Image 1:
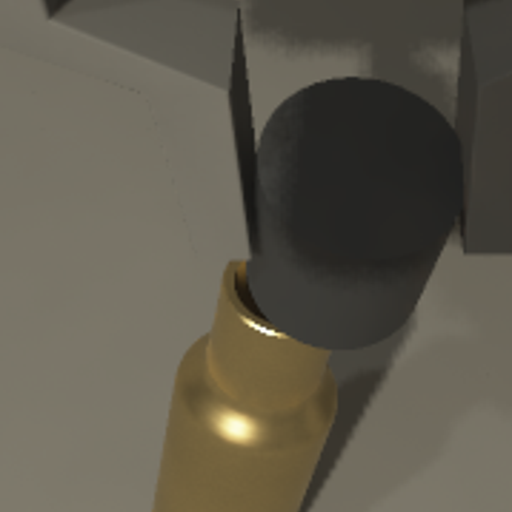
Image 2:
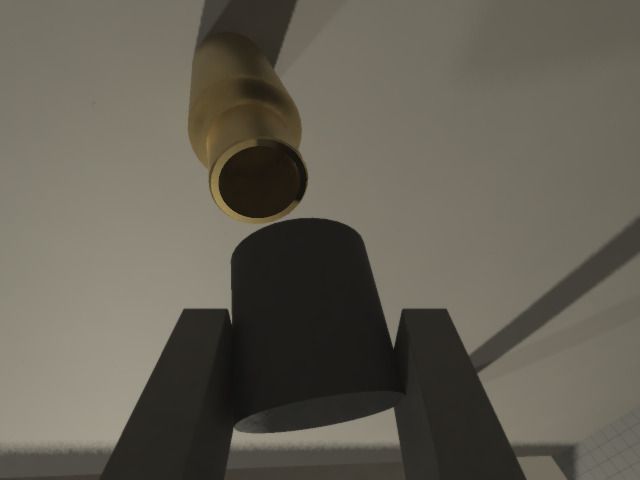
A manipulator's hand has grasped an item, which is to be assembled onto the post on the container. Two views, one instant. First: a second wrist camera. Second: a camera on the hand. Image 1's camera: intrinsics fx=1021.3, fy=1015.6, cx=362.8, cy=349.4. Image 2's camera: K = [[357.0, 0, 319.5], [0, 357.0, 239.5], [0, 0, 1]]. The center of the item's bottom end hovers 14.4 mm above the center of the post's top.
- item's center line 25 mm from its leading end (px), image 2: [319, 399]
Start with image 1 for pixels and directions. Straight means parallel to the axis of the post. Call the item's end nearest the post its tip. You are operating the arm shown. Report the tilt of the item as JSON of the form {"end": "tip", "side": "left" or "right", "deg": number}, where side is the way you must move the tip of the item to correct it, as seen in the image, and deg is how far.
{"end": "tip", "side": "left", "deg": 2}
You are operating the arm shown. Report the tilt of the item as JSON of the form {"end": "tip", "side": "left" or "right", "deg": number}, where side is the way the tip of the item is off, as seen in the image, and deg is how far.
{"end": "tip", "side": "right", "deg": 2}
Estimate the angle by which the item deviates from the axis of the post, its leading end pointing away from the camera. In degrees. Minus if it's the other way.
17
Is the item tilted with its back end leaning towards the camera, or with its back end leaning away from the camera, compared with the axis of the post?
towards
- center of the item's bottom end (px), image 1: [335, 269]
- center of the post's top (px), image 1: [286, 287]
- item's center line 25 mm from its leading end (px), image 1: [361, 174]
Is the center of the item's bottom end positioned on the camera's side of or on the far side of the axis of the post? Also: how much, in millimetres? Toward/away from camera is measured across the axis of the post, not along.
camera's side, 8 mm
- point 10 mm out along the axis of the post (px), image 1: [298, 243]
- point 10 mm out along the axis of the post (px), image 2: [267, 211]
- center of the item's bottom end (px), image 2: [299, 258]
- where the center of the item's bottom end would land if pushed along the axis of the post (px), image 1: [314, 333]
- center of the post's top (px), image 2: [260, 184]
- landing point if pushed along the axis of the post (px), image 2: [285, 216]
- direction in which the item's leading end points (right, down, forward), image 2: [-0.16, -0.81, 0.56]
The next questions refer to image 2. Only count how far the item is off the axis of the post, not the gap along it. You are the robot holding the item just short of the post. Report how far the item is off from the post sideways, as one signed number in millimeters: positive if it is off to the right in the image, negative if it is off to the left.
+3 mm
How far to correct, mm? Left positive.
3 mm
